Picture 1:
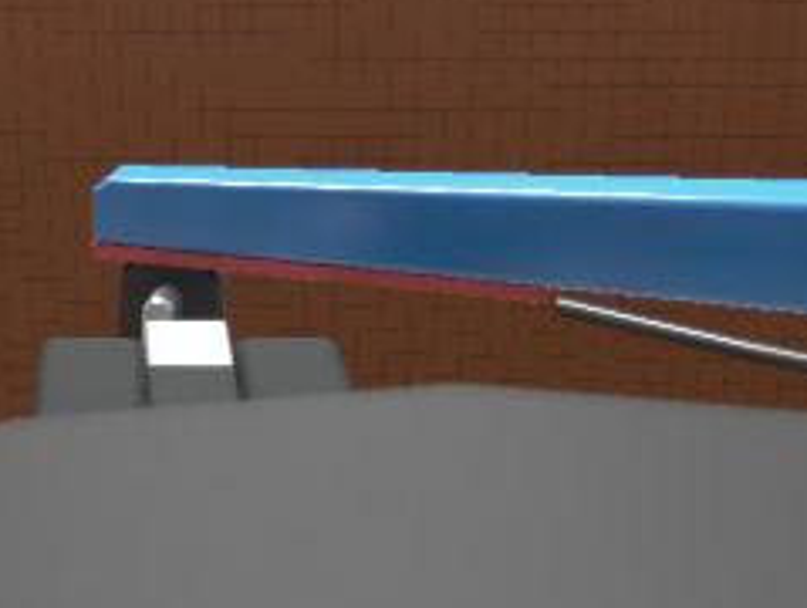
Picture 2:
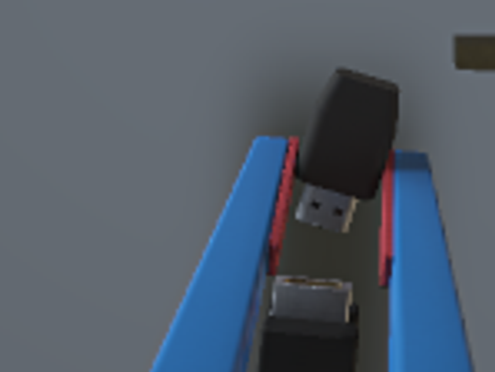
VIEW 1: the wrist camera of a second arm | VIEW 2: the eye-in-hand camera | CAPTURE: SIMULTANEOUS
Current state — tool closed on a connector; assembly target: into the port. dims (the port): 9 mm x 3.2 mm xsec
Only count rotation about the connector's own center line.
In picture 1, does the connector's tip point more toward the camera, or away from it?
toward
